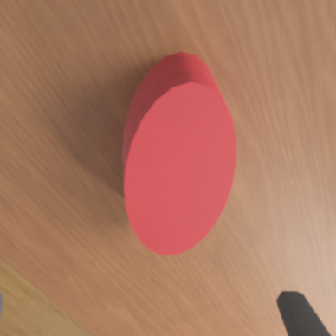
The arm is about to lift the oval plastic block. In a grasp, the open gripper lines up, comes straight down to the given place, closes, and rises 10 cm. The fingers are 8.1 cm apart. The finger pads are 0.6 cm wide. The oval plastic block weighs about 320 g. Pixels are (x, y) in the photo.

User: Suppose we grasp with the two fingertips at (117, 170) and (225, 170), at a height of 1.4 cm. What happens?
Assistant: It's held firmly, and lifts cleanly.
